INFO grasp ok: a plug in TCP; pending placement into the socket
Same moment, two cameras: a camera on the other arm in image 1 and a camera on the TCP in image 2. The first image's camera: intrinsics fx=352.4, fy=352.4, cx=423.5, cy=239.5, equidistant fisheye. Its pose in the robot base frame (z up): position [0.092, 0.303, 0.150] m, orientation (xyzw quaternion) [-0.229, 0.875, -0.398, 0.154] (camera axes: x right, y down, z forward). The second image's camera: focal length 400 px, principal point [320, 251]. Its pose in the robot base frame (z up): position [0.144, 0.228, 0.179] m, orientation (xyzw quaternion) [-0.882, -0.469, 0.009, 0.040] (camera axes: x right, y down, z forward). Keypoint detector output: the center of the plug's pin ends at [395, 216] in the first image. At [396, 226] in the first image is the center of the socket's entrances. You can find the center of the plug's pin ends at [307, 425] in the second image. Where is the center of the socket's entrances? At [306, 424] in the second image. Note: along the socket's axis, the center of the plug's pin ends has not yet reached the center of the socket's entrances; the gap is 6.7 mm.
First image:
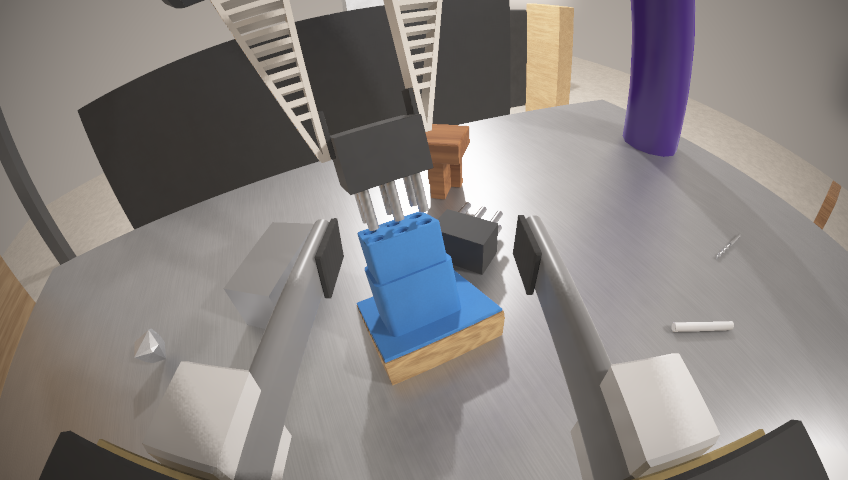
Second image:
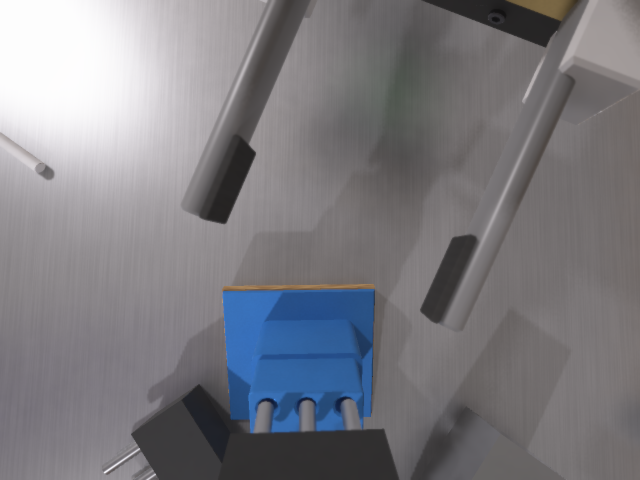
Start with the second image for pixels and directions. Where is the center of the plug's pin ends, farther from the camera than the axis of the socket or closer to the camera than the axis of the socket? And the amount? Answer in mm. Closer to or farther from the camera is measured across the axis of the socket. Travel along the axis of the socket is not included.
closer, 4.6 mm
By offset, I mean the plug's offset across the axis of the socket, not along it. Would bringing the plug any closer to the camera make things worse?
Yes
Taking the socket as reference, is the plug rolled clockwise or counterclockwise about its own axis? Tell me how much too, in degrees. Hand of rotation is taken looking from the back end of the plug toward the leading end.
0°
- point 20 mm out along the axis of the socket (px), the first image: [386, 186]
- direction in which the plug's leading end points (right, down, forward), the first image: [0.22, 0.89, 0.40]
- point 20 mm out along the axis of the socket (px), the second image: [306, 474]
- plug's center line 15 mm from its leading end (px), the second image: [308, 463]
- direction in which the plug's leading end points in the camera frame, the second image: [-0.04, -0.22, 0.98]
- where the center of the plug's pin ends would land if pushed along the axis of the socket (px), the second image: [307, 411]
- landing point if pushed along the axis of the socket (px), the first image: [398, 229]
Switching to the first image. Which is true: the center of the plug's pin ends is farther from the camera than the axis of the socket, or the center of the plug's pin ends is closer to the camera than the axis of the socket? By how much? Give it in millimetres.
closer, 4.5 mm
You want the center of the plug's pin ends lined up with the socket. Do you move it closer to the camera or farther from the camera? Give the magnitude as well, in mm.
farther, 4.5 mm
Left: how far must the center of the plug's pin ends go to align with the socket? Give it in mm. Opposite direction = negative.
+0.7
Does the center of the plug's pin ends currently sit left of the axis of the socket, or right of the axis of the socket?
right
